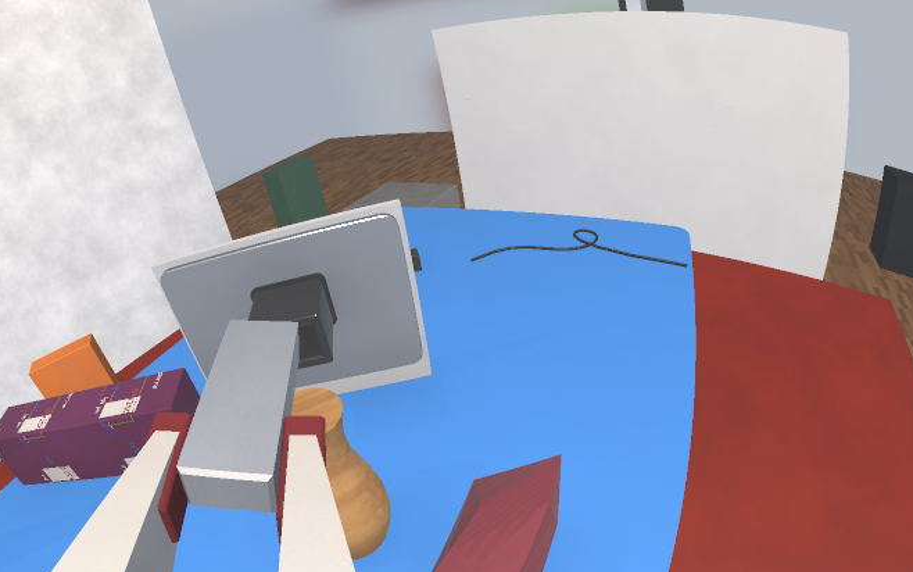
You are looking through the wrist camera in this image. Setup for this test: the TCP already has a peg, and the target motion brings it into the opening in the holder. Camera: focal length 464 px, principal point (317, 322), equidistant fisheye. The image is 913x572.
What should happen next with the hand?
Swing the peg's back end 2.1° to the right, pivoting on its tip. Twist it 15.3° anticlockwise, as seen from its back end. Move the peg 9.2 mm to the right and 20.1 mm away from the viewer. Then push it straight in.

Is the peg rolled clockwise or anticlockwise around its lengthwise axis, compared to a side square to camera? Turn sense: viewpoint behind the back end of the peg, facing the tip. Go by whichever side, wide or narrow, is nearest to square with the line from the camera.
anticlockwise

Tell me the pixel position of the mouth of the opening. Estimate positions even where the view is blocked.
(289, 347)

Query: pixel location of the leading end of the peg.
(265, 337)

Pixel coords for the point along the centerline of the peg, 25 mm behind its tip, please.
(253, 385)

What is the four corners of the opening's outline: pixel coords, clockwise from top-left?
(256, 337), (311, 325), (321, 356), (268, 367)

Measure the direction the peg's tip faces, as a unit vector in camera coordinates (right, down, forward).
[0.06, -0.55, 0.83]

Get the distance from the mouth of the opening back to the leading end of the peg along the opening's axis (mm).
24.5

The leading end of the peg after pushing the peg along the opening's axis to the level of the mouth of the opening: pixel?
(272, 301)

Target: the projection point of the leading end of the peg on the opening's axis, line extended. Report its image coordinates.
(284, 385)
